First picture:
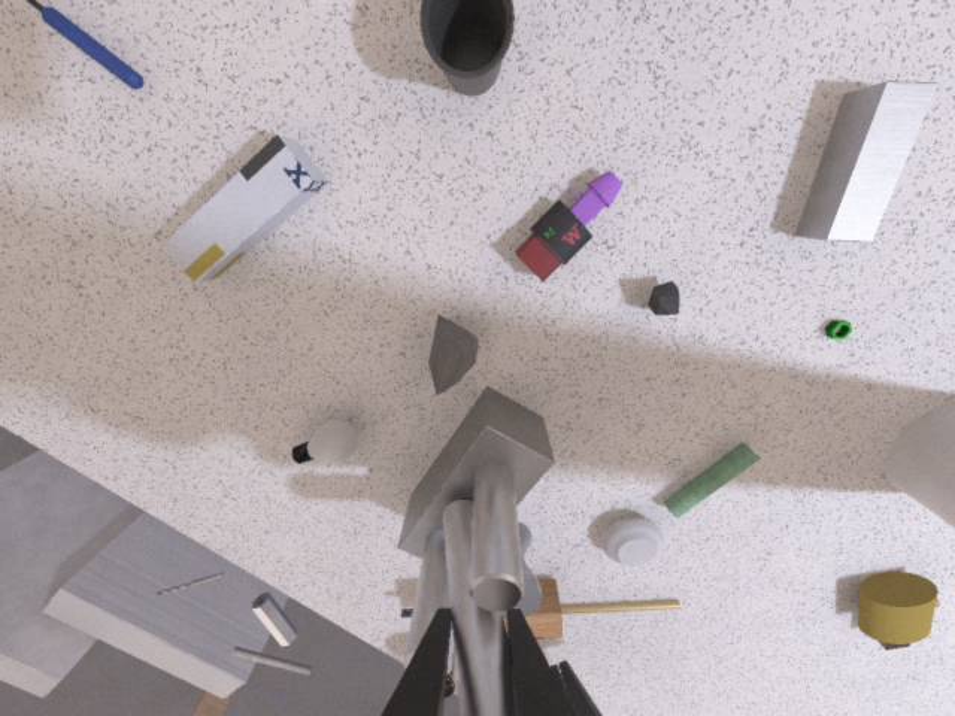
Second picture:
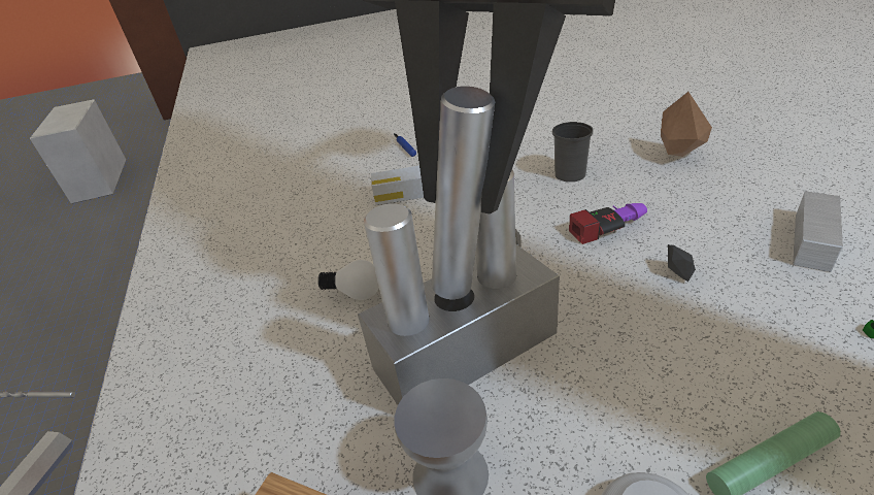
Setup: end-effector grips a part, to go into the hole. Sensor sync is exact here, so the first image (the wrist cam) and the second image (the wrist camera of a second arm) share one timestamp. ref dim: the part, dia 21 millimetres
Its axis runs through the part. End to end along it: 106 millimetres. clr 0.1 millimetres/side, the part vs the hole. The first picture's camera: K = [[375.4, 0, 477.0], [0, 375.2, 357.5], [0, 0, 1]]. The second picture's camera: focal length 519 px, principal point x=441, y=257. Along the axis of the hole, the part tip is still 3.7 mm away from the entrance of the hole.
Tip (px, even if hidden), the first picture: x=461, y=512
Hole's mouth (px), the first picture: x=467, y=512
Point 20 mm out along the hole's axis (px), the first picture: x=465, y=542
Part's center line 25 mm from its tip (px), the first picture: x=467, y=552
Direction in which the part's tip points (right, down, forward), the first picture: [-0.15, -0.40, 0.90]
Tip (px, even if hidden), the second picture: x=451, y=286
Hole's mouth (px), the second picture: x=454, y=297
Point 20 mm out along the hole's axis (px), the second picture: x=450, y=267
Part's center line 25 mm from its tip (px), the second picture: x=454, y=251
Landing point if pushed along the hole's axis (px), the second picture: x=451, y=291
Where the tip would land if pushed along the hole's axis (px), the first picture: x=461, y=507

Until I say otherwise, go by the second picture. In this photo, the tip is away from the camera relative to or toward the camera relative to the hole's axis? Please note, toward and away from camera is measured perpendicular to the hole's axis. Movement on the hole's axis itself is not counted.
Away

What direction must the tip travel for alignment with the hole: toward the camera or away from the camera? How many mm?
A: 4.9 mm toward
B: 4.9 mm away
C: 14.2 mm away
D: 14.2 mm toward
A

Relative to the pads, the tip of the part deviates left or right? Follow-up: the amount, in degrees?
9° left

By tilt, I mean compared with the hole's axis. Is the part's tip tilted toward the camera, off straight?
No.

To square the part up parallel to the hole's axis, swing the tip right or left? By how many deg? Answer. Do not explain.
8° right

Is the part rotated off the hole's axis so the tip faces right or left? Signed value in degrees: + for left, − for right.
8

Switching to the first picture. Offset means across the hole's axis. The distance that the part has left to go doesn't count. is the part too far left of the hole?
yes

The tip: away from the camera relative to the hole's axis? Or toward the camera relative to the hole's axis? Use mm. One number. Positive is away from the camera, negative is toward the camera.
-3.5

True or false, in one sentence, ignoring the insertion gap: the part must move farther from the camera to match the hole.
True, it must move farther from the camera.
